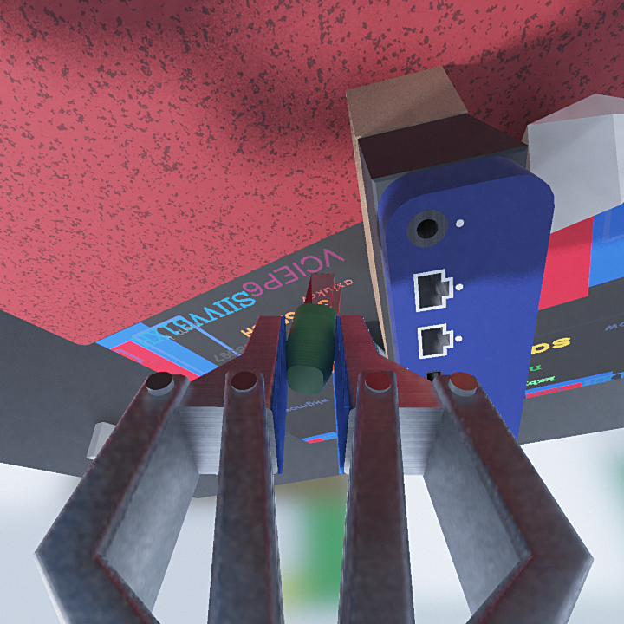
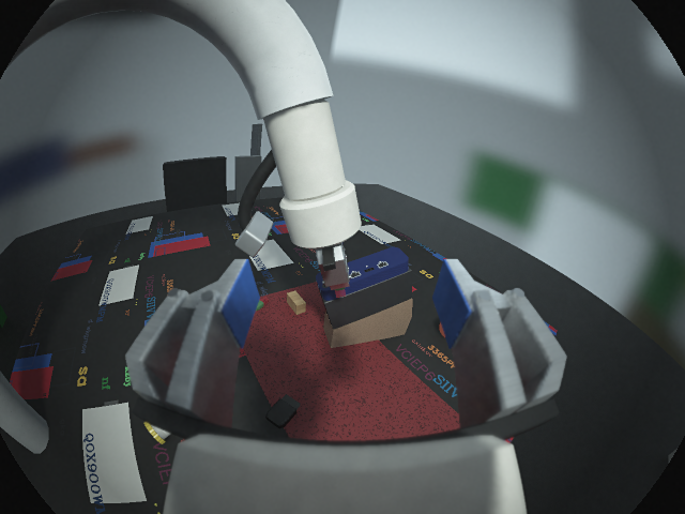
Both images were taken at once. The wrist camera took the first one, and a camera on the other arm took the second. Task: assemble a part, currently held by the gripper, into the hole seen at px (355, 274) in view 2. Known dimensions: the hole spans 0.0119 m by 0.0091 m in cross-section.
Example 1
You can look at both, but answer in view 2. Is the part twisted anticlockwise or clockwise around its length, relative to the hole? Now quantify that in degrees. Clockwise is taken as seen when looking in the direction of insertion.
Clockwise, 13 degrees
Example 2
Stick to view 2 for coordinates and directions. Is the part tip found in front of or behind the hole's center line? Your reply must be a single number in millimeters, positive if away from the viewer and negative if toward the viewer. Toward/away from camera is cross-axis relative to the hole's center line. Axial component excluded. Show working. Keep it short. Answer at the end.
View 2: tip at (340, 295), hole at (355, 274)
View 1: tip at (322, 289), hole at (432, 341)
Let g be the gap along the axis, d the offset away from view 2's camera, and s the offset to the right in view 2
s ≈ -23.7 mm
In view 2 it looks -21.0 mm out along the axis: 0.78 g + 0.62 d + 0.03 s = -21.0
In view 1 it looks -24.3 mm across the axis (right is positive): 0.92 d - 0.39 s = -24.3
Solving: g = 3.0 mm, d = -36.5 mm
Final answer: -36.5
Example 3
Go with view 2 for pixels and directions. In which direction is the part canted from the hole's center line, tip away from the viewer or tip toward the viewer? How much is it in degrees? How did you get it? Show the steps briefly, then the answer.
If it were straight, the part would be seen about 47° from end-on
It's seen about 41° from end-on
Its back end leans 47 - 41 = 6° toward the viewer, so its tip points away from the viewer
Final answer: Away, 6 degrees
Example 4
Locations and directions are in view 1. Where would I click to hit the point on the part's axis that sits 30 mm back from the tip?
(308, 364)
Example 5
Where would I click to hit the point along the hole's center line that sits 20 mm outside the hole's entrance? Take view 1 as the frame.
(448, 386)
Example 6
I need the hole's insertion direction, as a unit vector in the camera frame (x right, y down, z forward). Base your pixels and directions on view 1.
[0.04, -0.59, 0.81]
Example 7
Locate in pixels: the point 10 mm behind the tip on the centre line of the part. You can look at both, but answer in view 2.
(339, 289)
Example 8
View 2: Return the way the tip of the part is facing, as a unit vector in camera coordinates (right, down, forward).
[0.11, 0.76, 0.65]
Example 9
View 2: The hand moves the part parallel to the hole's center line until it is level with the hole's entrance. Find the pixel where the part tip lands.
(341, 297)
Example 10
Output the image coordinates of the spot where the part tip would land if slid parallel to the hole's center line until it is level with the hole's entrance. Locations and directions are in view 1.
(322, 283)
